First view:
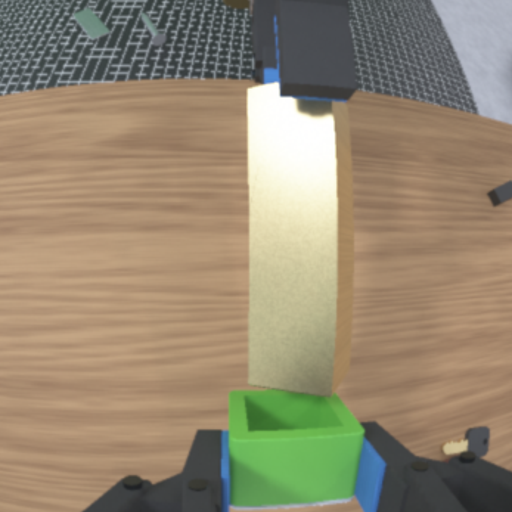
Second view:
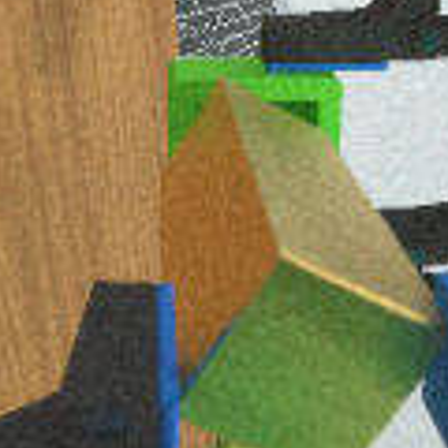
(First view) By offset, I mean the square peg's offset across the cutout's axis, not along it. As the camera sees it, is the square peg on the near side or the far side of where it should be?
the far side
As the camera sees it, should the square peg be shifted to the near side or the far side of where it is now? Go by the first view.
the near side
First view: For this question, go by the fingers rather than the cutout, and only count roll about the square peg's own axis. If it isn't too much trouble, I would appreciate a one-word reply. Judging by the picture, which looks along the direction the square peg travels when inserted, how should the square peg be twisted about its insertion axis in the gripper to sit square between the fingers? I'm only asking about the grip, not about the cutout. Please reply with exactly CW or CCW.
CCW
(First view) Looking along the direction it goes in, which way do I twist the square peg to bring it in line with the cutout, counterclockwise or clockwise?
Twist it 29.5° counterclockwise.
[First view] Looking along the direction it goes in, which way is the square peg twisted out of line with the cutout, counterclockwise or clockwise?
It's twisted 29.5° clockwise out of line.
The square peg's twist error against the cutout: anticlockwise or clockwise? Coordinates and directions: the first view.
The twist error is clockwise.
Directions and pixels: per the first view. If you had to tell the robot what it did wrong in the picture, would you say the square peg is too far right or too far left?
I'd say it's too far right.
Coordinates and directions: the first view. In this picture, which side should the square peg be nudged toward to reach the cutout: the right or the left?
It should be nudged toward the left.
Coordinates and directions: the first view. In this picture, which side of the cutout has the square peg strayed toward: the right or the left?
It has strayed toward the right.
